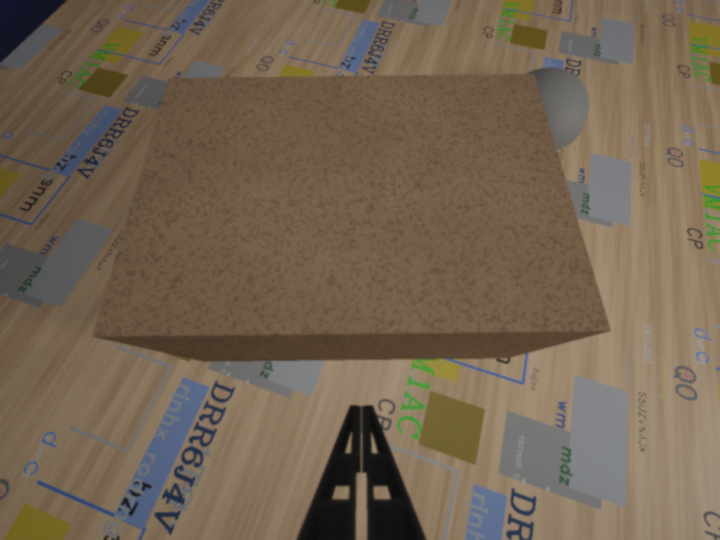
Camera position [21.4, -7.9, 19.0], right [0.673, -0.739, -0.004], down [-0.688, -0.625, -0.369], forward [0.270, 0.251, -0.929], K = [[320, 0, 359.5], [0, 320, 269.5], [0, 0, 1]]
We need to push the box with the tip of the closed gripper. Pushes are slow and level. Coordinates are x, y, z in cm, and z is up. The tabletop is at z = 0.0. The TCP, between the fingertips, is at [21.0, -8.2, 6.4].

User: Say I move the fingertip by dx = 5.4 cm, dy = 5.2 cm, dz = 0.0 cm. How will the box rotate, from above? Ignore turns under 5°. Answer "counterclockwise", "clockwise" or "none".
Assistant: none
